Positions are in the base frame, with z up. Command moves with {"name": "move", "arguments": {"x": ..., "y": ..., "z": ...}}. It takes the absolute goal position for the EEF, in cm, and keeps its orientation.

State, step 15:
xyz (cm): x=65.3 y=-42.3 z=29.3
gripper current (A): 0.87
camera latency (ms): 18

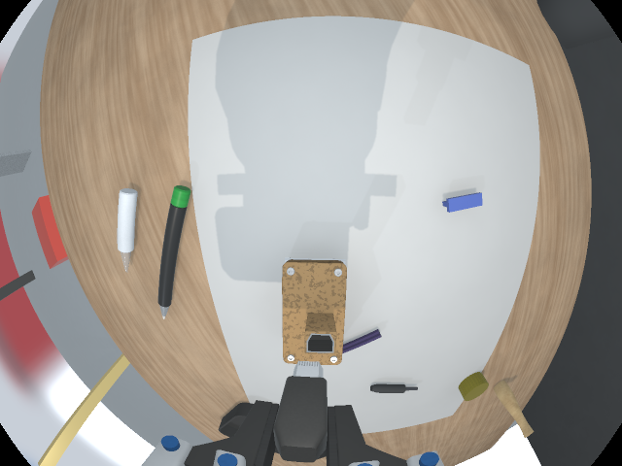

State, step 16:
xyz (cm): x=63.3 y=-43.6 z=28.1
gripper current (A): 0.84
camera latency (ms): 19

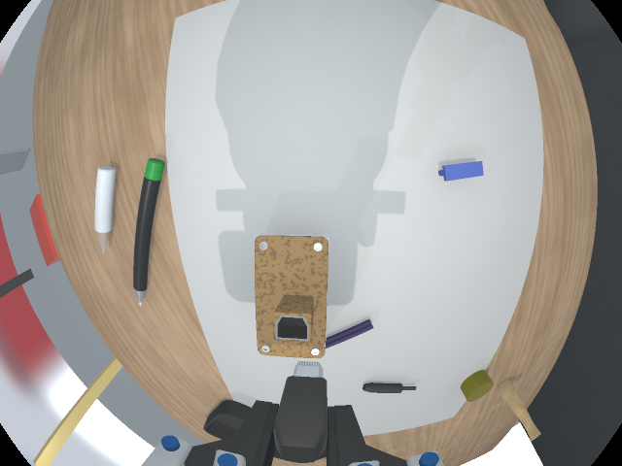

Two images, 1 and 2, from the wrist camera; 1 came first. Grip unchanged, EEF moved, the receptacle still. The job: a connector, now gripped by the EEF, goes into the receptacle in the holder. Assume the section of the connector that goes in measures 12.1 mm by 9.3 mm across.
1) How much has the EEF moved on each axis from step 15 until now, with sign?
x=-2.0 y=-1.3 z=-1.2
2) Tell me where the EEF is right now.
x=63.3 y=-43.6 z=28.1
